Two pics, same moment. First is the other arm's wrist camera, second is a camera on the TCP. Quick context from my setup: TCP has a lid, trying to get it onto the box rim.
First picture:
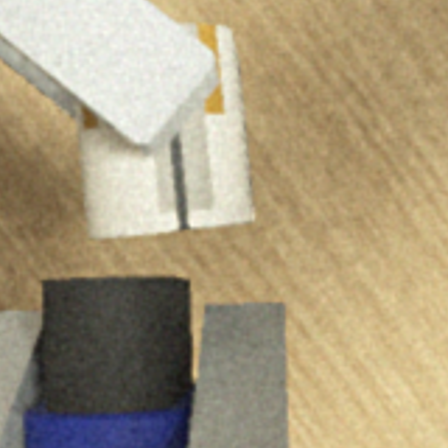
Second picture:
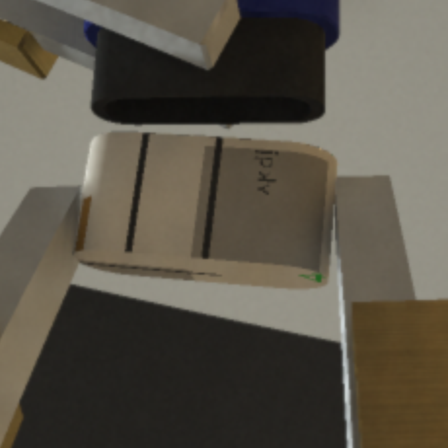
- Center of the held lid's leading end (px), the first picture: (179, 229)
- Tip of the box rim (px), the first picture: (123, 279)
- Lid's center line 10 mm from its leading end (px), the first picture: (173, 166)
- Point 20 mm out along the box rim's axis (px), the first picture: (119, 152)
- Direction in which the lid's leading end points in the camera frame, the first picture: [0.10, 0.99, 0.13]
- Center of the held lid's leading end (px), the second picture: (212, 154)
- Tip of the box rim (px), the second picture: (206, 110)
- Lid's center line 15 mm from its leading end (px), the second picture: (205, 216)
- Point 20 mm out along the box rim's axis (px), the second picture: (202, 197)
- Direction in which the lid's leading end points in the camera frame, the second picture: [0.10, -0.96, 0.26]
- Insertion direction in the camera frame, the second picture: [0.03, -0.98, 0.20]
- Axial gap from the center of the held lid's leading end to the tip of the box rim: 7.5 mm
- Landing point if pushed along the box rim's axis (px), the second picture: (214, 124)
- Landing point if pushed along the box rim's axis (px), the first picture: (181, 277)
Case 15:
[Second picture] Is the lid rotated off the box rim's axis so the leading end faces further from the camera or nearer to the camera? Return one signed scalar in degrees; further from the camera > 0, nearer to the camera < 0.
3.2
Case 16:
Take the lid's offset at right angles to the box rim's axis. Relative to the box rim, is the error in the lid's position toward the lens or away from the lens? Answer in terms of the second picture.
Away from the lens
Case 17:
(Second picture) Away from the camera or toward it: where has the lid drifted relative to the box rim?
Away from it
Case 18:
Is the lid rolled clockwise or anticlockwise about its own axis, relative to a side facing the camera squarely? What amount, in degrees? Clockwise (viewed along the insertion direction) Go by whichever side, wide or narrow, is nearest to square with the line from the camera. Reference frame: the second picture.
9.6 deg anticlockwise
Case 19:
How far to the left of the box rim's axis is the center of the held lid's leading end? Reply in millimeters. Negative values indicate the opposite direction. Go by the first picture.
-9.1
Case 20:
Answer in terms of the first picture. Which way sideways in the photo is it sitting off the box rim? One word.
right
